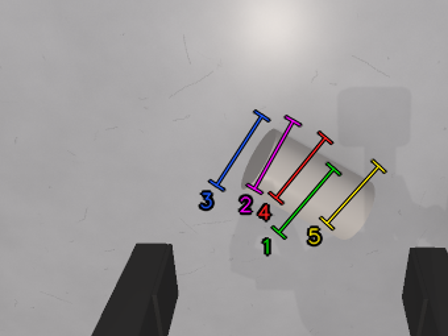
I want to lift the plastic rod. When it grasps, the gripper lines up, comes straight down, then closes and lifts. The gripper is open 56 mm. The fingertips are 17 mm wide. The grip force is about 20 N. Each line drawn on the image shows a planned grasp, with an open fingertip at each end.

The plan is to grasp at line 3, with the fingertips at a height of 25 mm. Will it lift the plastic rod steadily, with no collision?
No
